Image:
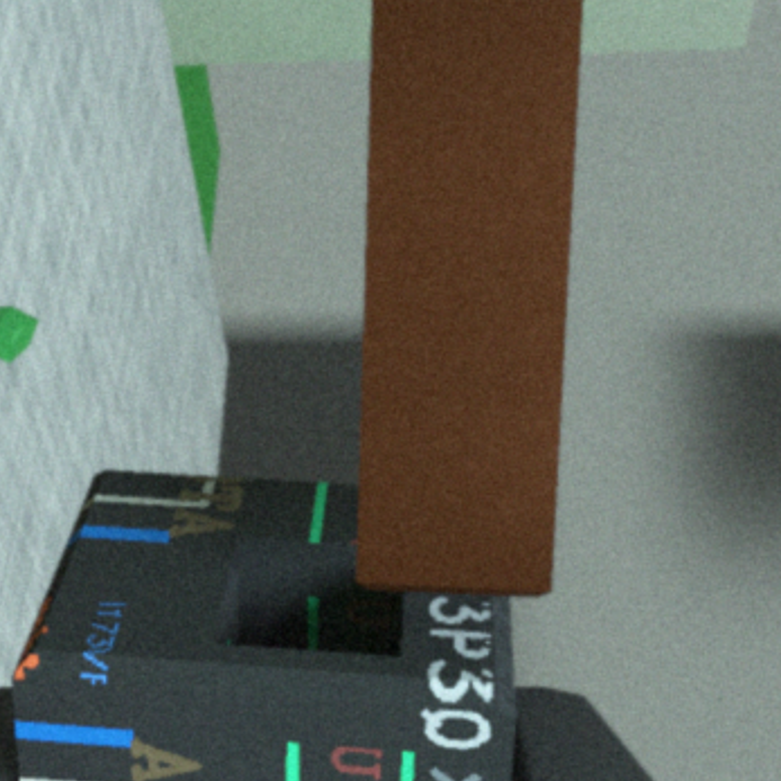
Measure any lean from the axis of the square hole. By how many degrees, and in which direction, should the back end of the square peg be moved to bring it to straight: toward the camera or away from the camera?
13°, toward the camera

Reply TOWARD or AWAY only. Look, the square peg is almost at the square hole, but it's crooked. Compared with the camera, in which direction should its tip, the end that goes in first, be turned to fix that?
AWAY

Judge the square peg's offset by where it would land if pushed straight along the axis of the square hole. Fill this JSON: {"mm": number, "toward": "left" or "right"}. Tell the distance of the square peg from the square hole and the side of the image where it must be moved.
{"mm": 11.6, "toward": "left"}

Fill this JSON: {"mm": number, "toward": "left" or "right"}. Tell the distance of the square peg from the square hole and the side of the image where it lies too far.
{"mm": 11.6, "toward": "right"}

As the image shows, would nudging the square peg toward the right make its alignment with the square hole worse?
Yes

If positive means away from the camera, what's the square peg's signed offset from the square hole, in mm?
-3.9 mm
